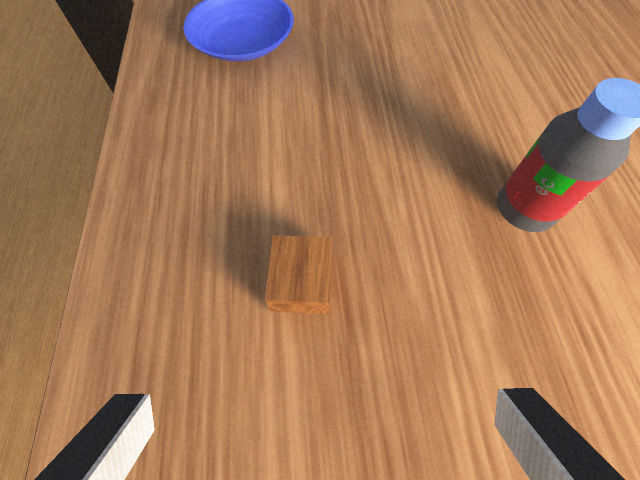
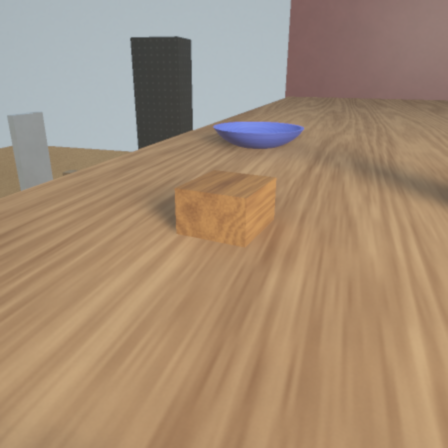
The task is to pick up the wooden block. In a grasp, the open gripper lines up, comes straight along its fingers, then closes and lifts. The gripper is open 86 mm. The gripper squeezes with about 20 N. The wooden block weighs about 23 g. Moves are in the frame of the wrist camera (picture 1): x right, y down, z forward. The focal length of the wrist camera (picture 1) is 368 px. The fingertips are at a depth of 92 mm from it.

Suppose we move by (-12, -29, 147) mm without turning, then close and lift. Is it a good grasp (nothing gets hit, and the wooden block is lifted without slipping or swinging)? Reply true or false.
true

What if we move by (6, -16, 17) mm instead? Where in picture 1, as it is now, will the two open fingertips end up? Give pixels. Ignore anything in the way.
(199, 331) and (487, 326)

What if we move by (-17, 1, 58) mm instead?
(174, 349) and (384, 345)

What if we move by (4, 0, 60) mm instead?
(228, 344) and (436, 341)

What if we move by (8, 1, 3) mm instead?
(189, 411) and (522, 406)
